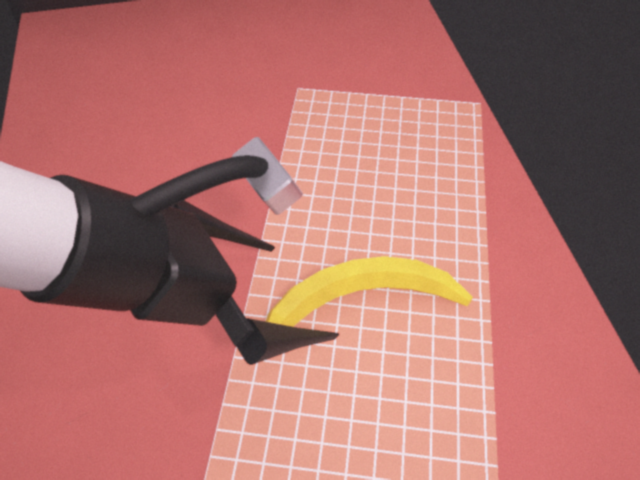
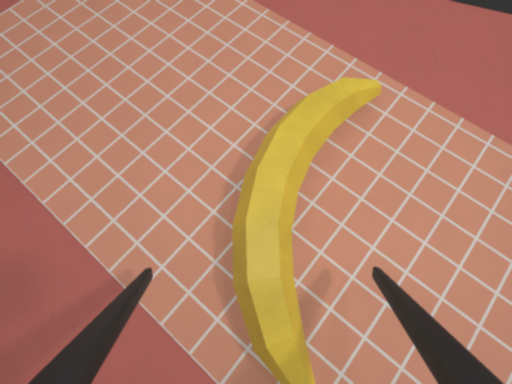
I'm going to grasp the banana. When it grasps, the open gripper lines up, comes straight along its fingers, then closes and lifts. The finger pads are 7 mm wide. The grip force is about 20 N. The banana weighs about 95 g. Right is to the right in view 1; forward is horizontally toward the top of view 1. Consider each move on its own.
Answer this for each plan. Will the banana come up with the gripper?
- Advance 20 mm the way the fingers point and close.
Yes.
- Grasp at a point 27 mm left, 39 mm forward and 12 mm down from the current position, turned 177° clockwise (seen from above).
No.
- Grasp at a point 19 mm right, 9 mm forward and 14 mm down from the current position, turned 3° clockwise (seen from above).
Yes.
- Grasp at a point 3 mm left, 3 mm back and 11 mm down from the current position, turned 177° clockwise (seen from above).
Yes.
